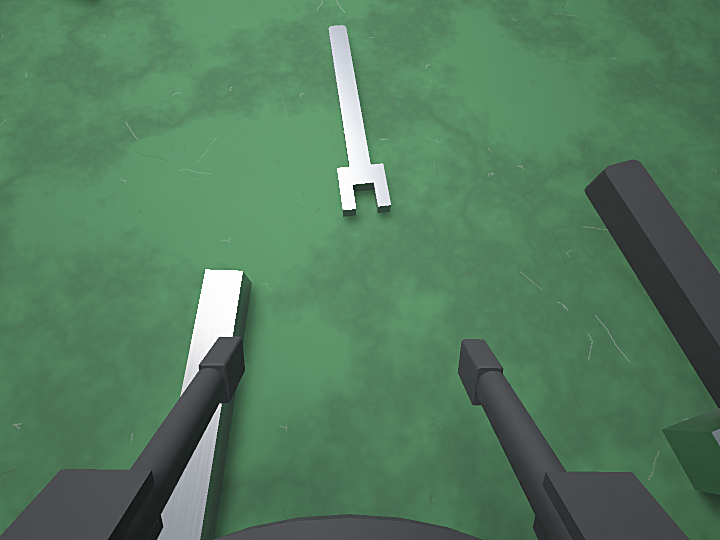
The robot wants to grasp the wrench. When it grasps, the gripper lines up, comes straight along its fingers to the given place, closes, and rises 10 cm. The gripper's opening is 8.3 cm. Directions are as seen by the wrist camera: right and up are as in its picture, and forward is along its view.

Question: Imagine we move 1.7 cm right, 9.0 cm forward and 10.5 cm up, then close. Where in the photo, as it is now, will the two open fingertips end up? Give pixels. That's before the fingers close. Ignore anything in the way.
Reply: (316, 154) and (447, 157)

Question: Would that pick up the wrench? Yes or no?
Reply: No
